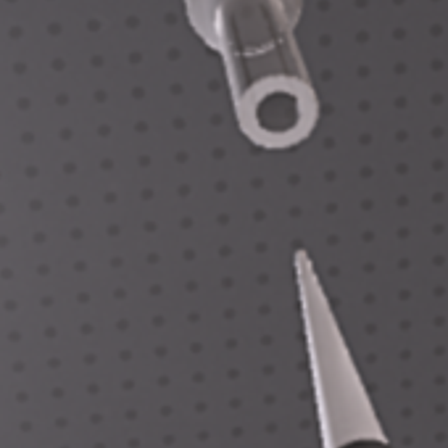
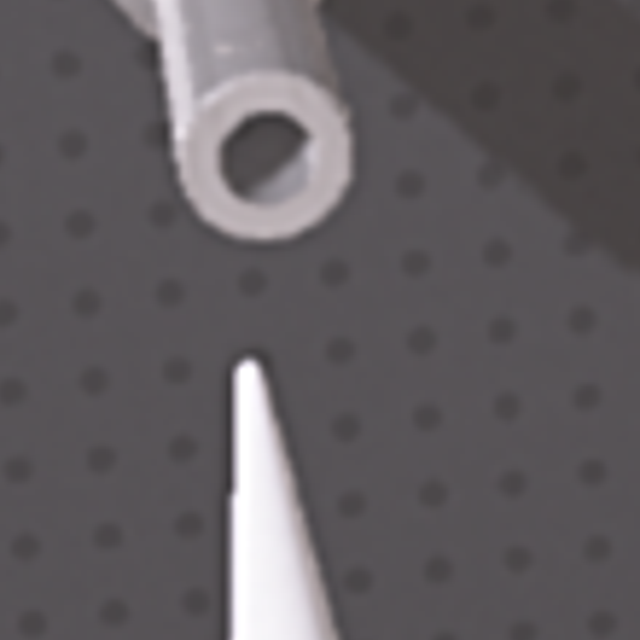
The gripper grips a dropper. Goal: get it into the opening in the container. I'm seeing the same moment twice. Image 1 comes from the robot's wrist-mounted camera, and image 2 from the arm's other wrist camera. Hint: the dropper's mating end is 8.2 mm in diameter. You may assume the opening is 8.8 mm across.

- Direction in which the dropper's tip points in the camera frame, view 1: [-0.11, -0.33, 0.94]
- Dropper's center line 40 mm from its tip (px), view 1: (347, 420)
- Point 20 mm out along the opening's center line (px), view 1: (293, 161)

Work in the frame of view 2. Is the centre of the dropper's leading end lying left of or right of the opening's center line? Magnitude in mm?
Left, 5 mm

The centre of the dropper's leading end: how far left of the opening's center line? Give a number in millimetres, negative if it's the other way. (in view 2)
+5
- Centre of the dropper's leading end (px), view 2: (250, 374)
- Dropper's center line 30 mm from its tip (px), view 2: (280, 607)
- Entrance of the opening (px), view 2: (267, 158)

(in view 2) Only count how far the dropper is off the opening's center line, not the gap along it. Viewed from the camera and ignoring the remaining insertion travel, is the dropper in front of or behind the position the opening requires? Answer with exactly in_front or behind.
in_front

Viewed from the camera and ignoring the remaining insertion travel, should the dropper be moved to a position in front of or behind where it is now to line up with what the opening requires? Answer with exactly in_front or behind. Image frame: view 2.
behind

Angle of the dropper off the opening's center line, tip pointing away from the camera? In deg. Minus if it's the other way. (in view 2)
0
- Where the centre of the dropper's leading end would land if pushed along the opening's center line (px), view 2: (210, 140)
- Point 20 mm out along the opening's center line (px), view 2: (289, 258)
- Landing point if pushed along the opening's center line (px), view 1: (268, 136)

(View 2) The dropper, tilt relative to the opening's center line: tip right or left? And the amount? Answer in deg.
Right, 1 deg

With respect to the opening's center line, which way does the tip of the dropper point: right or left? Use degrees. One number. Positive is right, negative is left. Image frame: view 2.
+1
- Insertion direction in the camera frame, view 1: [-0.10, -0.31, 0.95]
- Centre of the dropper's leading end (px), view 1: (300, 255)
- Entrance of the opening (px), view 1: (278, 112)
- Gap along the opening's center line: 43 mm
